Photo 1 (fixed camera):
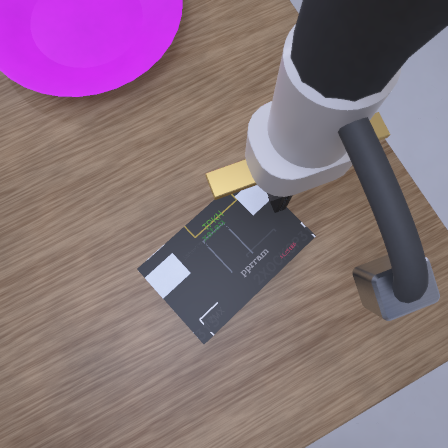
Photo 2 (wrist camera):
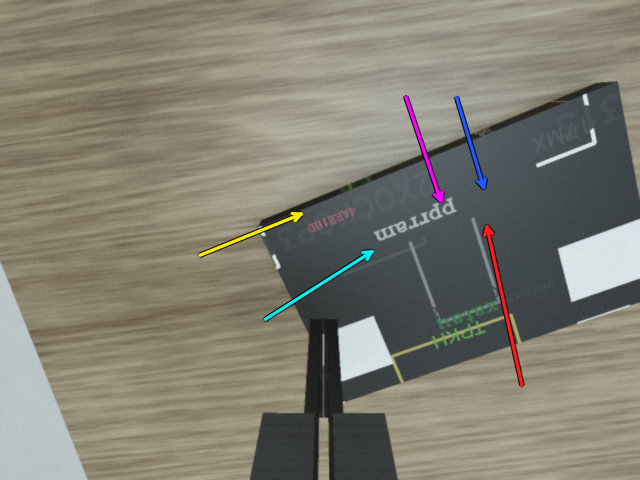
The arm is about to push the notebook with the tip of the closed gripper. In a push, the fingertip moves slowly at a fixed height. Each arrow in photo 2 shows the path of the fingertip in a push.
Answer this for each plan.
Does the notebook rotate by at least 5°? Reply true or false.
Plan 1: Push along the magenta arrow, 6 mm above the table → false
